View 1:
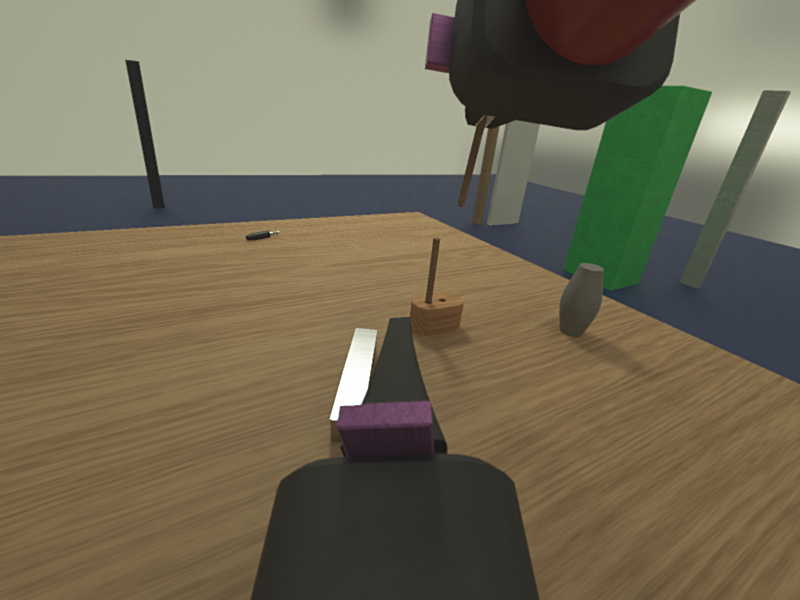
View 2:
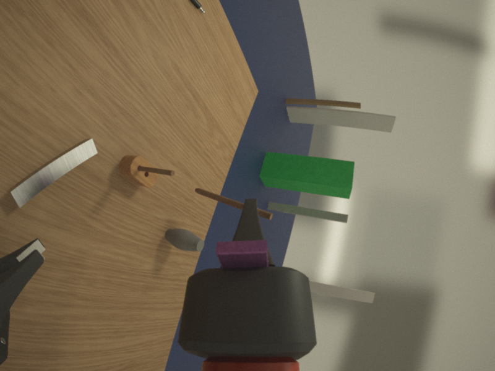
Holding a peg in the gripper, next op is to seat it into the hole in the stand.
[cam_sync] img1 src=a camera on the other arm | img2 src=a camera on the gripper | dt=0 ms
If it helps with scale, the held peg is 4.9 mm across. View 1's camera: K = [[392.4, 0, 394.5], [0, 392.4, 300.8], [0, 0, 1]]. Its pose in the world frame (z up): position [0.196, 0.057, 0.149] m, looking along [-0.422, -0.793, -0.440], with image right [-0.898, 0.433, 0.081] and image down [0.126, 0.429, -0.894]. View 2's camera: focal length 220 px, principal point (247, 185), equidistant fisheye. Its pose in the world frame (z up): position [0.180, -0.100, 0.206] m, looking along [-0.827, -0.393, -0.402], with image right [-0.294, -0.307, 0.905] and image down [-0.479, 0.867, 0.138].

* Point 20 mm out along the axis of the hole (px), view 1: (445, 275)
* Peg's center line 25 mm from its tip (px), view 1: (470, 167)
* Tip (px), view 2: (195, 189)
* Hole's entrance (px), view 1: (442, 300)
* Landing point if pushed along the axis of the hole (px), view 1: (445, 304)

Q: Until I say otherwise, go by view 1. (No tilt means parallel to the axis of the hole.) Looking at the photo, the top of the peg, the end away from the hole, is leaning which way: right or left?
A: right

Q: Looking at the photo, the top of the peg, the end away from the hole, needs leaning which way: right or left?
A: left
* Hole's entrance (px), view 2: (146, 174)
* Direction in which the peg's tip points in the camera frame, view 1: [-0.15, 0.83, 0.53]

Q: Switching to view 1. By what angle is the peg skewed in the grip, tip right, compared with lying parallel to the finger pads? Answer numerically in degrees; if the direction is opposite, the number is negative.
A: 0
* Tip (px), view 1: (460, 206)
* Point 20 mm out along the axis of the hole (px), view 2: (158, 176)

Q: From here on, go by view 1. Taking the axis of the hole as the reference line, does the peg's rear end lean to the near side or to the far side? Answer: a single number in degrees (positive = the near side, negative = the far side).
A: 5

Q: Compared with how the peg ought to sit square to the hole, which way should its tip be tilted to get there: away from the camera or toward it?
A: Toward it
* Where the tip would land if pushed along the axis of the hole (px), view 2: (142, 179)

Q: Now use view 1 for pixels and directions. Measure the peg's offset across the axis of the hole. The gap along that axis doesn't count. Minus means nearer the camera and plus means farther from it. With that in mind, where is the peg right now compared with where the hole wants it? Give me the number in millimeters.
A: -6.7 mm

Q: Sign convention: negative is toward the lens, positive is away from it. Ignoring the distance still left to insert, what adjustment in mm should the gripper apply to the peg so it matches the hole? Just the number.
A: 6.7
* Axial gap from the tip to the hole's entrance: 72.2 mm

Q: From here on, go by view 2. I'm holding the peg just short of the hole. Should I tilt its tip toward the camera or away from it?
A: Toward the camera.

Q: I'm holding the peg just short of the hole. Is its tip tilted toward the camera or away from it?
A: Away from the camera.
